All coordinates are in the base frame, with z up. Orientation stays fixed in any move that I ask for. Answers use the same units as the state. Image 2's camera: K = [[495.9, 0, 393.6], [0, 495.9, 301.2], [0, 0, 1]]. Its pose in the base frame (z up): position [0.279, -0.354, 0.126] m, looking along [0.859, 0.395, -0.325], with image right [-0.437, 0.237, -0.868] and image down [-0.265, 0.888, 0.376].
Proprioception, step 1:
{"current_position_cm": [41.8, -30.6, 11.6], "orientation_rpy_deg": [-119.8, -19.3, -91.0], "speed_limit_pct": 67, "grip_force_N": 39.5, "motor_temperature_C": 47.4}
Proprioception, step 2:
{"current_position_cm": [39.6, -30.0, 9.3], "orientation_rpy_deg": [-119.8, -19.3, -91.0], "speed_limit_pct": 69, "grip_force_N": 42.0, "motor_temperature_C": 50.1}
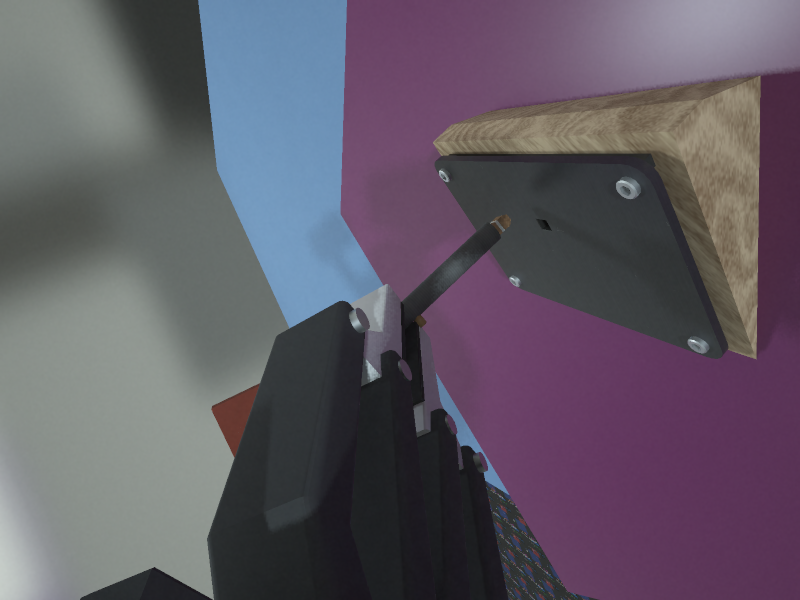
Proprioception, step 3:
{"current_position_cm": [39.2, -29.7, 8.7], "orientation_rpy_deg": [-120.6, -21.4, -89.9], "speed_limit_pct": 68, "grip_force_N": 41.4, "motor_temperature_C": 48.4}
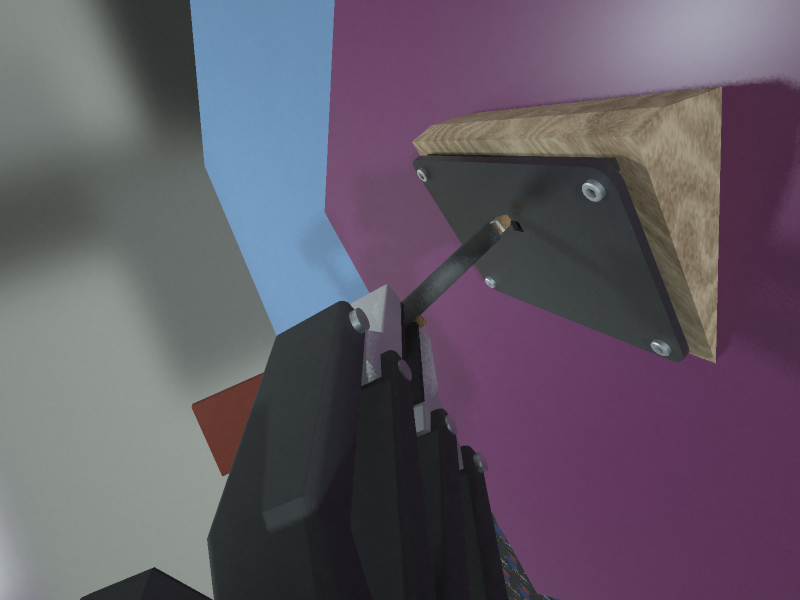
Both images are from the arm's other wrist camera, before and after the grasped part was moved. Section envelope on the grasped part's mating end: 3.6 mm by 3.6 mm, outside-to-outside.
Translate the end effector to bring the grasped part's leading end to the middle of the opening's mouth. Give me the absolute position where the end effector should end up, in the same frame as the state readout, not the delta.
[39.3, -29.3, 8.4]
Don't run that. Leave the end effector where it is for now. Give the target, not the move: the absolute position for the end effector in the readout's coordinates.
[39.2, -29.7, 8.7]
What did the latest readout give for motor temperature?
48.4 C
